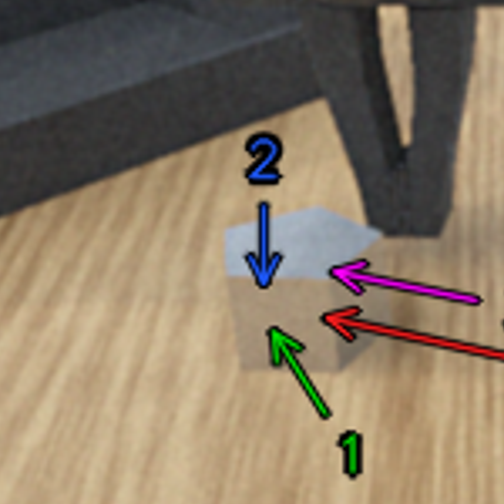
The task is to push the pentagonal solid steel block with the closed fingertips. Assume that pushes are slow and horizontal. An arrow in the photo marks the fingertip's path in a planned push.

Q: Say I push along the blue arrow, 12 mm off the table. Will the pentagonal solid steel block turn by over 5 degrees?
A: Yes
